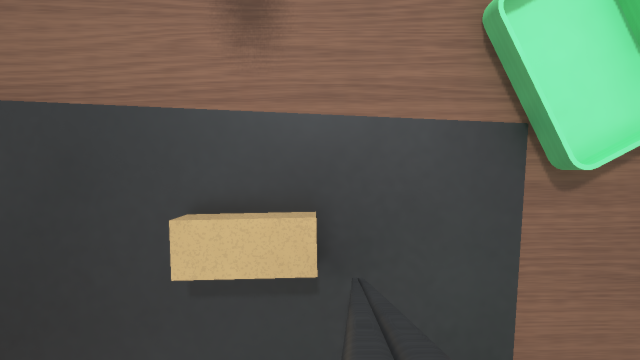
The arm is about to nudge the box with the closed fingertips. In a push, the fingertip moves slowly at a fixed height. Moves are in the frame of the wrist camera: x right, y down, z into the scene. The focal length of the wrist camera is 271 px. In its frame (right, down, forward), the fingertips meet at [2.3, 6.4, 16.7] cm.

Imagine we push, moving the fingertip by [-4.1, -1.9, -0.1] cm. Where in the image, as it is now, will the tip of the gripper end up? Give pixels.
[289, 254]

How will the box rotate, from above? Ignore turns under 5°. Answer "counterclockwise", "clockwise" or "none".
none

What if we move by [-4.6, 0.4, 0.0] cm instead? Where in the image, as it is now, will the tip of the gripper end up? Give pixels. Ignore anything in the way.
[282, 290]

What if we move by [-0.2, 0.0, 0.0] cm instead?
[353, 285]

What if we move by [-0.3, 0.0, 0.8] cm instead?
[349, 279]
